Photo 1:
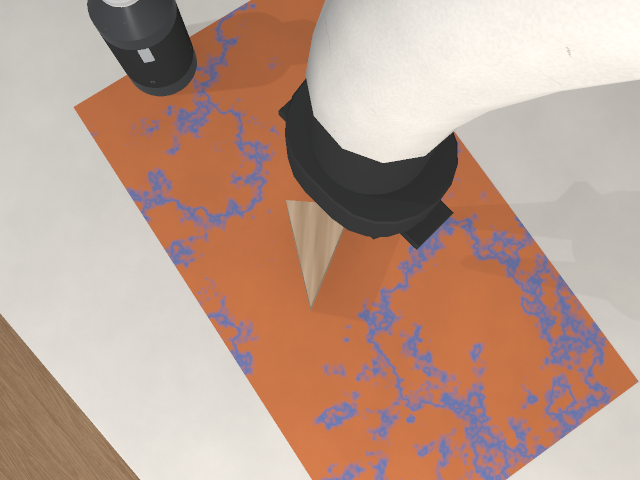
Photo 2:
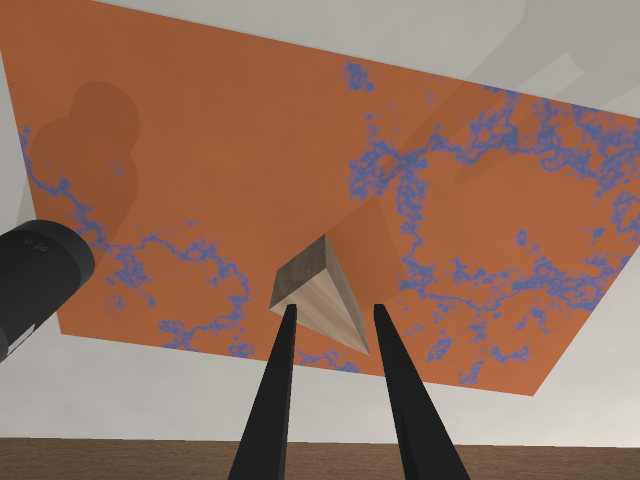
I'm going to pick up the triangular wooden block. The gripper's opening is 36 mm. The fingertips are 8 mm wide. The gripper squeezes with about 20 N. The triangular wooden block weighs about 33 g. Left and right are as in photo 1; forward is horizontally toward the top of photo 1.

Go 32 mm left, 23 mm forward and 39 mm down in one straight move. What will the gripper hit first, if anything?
The triangular wooden block
